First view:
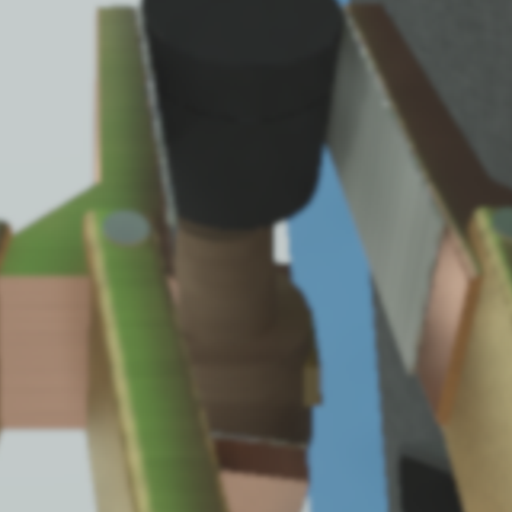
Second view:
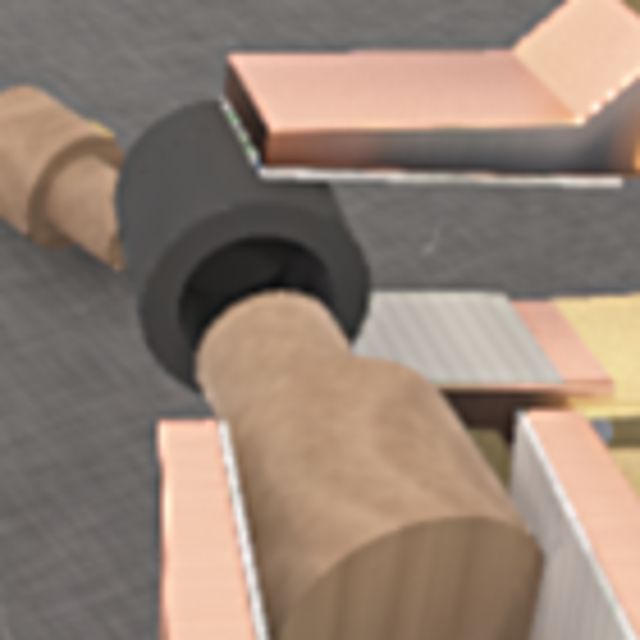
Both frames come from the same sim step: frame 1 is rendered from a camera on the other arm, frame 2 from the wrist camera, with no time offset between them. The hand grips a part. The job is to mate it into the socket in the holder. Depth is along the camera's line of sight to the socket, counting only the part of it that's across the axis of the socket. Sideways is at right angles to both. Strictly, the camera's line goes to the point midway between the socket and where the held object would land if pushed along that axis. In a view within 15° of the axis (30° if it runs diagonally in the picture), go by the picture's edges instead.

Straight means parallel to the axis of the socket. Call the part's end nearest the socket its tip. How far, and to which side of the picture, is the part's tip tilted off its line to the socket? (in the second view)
6° to the left

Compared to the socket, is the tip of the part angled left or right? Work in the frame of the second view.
Left.

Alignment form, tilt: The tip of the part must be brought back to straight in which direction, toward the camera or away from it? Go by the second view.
The tip must be brought back 9° away from the camera.

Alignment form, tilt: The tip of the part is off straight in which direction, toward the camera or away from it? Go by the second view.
The tip is off straight by 9° toward the camera.

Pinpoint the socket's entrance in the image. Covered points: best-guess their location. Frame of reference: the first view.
(225, 165)

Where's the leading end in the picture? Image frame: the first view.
(220, 210)

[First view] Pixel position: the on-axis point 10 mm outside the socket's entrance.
(220, 216)

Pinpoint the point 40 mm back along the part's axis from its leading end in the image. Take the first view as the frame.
(231, 419)

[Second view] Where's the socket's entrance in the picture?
(256, 304)

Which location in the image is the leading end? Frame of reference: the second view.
(265, 350)

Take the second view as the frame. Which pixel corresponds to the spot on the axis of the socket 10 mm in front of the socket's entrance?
(273, 351)

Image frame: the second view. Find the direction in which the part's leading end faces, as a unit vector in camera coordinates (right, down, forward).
[-0.22, -0.58, 0.78]

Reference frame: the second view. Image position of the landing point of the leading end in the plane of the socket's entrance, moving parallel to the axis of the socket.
(249, 305)

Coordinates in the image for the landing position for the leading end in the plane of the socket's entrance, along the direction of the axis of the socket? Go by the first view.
(225, 161)

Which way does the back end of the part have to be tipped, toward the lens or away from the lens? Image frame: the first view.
Away from the lens
